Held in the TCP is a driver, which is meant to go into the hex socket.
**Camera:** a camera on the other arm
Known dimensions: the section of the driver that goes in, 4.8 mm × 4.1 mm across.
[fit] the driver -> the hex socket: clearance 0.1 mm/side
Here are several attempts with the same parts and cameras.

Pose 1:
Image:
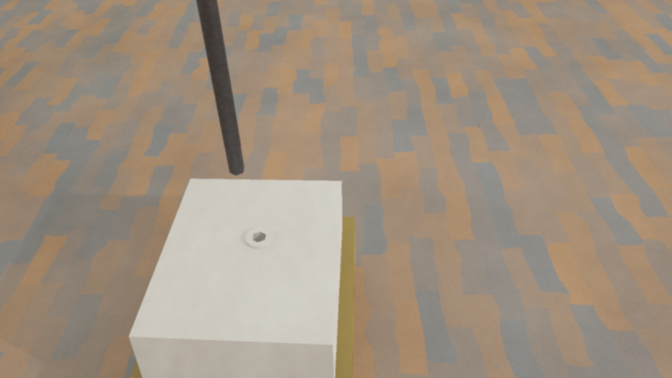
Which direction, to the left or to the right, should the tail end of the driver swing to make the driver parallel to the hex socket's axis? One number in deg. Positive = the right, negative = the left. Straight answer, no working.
2
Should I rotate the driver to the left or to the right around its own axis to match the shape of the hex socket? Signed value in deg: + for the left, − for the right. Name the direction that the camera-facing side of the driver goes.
2
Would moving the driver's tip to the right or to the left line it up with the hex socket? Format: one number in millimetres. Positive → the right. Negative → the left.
3.9
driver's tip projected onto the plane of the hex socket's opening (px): (246, 236)
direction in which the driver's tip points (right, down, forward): [0.05, 0.72, 0.69]

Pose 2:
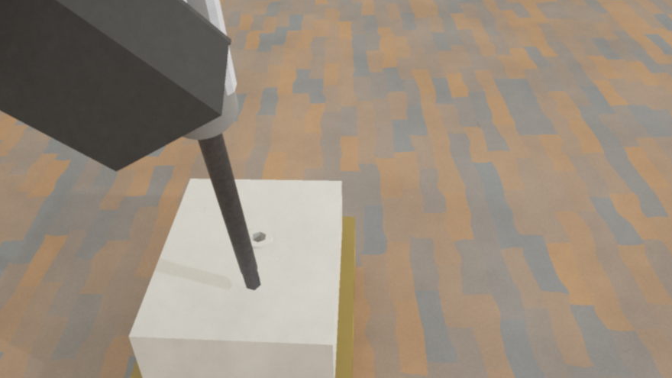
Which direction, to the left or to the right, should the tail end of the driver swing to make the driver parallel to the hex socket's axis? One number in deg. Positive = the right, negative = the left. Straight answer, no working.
3
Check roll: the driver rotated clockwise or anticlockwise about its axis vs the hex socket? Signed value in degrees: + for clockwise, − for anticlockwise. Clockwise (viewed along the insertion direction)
-17
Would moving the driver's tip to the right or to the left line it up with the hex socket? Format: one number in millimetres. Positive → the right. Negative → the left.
3.4
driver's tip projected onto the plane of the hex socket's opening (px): (254, 293)
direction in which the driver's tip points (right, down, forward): [0.05, 0.56, 0.82]
